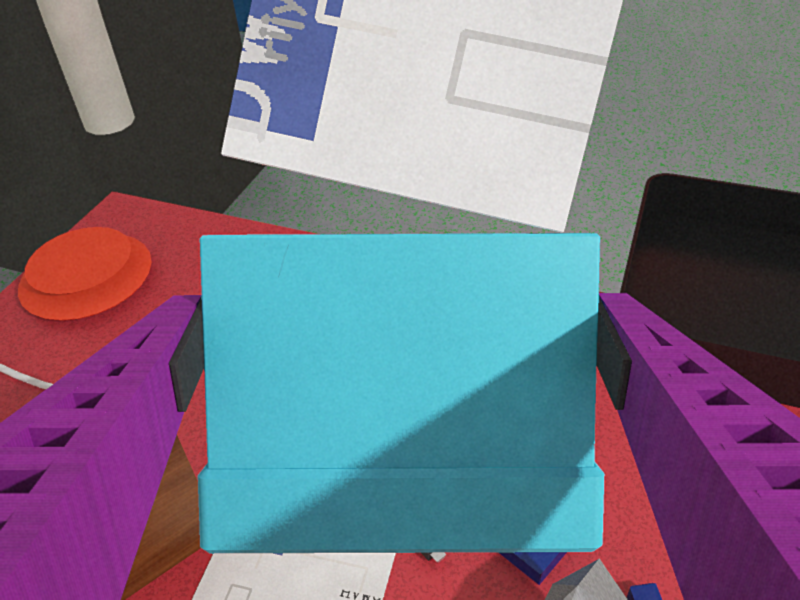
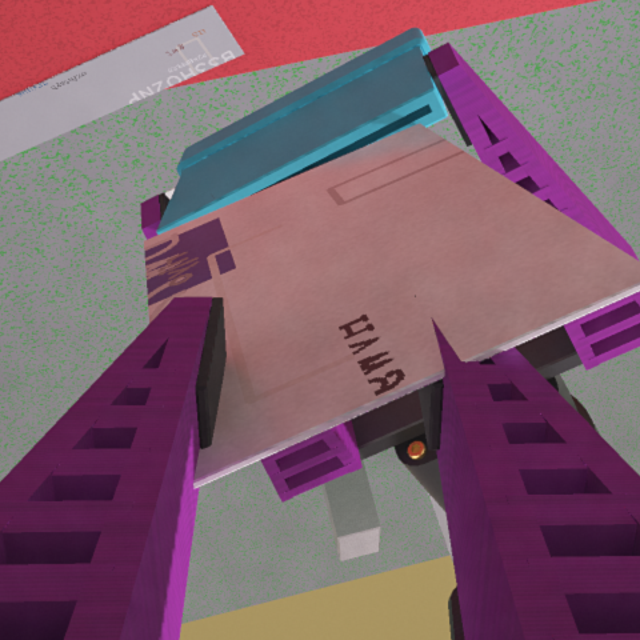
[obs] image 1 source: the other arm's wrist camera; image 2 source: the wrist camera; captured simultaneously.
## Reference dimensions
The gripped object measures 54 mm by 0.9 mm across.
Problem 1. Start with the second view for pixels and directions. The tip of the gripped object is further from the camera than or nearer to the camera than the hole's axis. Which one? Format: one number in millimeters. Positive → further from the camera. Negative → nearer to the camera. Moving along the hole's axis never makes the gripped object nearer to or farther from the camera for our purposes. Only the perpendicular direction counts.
-0.4
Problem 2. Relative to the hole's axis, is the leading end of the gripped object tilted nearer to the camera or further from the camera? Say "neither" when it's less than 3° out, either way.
Further
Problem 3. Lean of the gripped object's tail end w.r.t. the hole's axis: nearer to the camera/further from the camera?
Nearer
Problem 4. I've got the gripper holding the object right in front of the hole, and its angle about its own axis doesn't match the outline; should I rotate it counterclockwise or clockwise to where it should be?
Rotate it 7.9° counterclockwise.
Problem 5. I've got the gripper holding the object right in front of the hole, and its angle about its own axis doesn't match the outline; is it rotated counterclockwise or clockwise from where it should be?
It's rotated 7.9° clockwise from where it should be.
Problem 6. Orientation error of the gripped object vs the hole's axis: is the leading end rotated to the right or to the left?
Left
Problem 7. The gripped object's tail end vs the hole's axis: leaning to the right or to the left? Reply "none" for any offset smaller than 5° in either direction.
Right
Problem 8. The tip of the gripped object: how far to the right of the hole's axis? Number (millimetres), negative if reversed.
-2.4
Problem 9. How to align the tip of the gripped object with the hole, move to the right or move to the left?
Right
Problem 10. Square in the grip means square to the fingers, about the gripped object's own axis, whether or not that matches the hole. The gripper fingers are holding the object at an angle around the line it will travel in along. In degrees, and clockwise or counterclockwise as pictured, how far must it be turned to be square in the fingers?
20.7 degrees, clockwise
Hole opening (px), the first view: (399, 234)
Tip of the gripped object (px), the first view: (388, 193)
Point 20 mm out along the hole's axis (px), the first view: (399, 99)
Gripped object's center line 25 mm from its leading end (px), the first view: (425, 27)
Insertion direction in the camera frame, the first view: [0.00, 0.99, 0.11]
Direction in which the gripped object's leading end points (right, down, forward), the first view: [-0.22, 0.97, 0.11]
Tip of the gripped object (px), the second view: (283, 183)
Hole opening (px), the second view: (298, 175)
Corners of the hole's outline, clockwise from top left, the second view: (174, 234), (425, 105), (429, 113), (178, 241)
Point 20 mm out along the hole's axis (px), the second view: (293, 215)
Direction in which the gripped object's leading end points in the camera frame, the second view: [-0.20, -0.32, 0.92]
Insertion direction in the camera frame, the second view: [0.00, -0.43, 0.90]
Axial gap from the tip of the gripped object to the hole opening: 6.3 mm
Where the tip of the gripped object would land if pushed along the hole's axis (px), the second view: (285, 172)
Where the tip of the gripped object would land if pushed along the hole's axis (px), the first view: (388, 234)
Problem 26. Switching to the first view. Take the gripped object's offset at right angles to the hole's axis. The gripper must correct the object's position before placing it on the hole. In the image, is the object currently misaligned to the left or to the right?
To the left
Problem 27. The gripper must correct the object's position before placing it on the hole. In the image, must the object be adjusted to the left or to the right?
To the right
